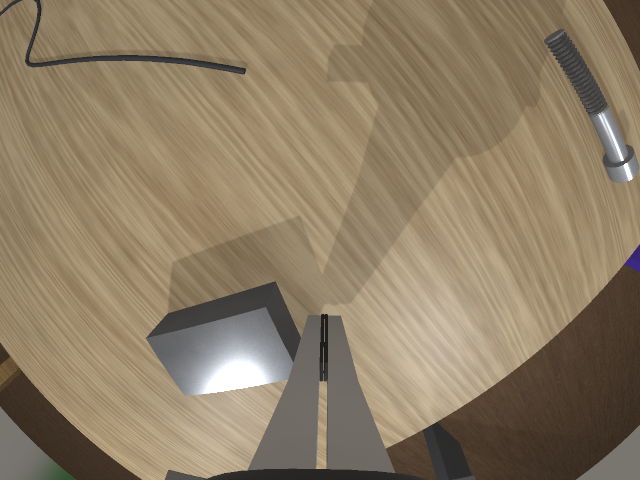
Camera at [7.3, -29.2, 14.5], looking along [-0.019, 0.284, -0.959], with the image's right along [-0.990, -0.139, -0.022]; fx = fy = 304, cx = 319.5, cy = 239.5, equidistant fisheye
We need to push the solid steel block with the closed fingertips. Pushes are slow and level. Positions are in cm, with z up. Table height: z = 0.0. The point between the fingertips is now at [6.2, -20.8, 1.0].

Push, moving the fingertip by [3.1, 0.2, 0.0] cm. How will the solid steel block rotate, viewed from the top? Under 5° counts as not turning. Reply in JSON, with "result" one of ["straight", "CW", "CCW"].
{"result": "CCW"}
